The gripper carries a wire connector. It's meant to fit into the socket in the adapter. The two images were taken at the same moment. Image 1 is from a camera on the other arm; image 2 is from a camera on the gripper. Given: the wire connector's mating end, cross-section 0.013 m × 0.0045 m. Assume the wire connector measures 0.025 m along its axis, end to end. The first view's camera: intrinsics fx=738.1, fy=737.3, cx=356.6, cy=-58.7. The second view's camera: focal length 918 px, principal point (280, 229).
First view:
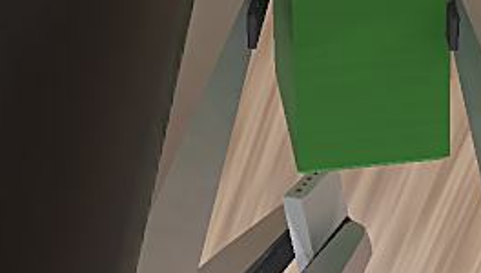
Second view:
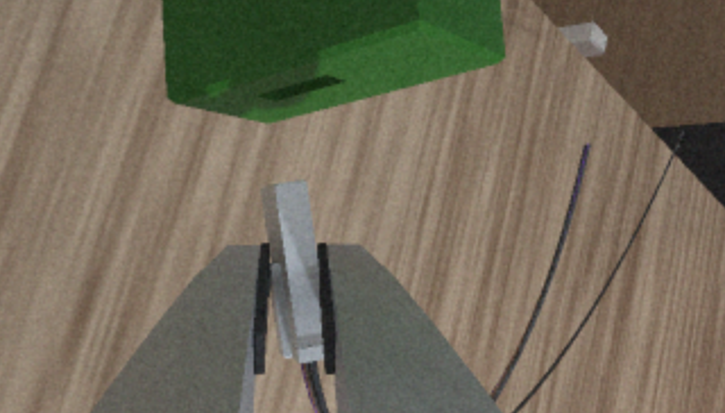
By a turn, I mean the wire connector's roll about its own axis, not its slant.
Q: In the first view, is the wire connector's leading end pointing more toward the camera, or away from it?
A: Toward
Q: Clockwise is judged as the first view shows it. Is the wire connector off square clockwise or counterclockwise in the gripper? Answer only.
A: Counterclockwise
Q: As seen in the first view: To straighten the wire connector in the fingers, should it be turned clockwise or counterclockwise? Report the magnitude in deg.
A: Clockwise, 11.1 degrees
